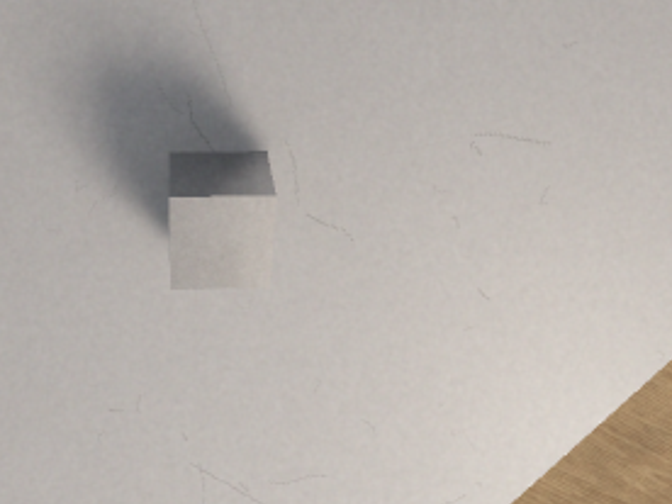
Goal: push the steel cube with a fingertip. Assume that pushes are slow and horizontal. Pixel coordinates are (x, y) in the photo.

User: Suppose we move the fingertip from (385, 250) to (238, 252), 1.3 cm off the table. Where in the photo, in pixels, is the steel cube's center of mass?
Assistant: (219, 220)

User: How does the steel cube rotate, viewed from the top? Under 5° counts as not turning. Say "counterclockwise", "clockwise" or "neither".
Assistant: clockwise
